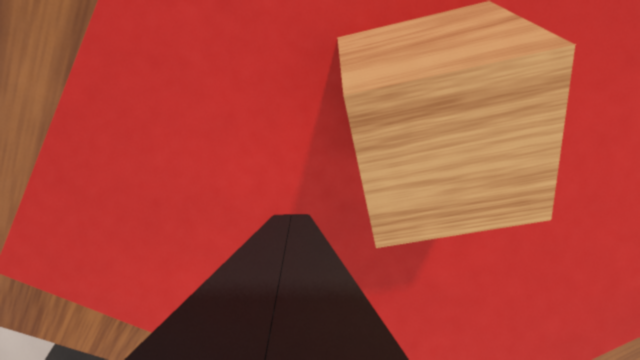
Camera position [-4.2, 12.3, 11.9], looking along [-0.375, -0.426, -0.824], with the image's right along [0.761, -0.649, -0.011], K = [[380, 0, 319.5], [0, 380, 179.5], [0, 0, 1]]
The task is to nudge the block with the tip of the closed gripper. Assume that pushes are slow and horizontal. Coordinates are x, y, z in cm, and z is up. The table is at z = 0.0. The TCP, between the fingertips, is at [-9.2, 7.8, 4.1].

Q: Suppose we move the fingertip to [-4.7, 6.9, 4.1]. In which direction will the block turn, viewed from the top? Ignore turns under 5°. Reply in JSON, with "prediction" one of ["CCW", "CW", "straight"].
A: {"prediction": "straight"}

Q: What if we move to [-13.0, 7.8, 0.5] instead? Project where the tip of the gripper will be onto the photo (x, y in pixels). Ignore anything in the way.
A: [224, 208]

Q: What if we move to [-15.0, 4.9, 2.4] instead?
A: [236, 306]

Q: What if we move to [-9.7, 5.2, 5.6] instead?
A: [339, 322]

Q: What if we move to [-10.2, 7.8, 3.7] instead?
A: [266, 229]

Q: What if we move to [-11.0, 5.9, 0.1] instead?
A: [297, 204]

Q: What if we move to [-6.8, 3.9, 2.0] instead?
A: [427, 212]
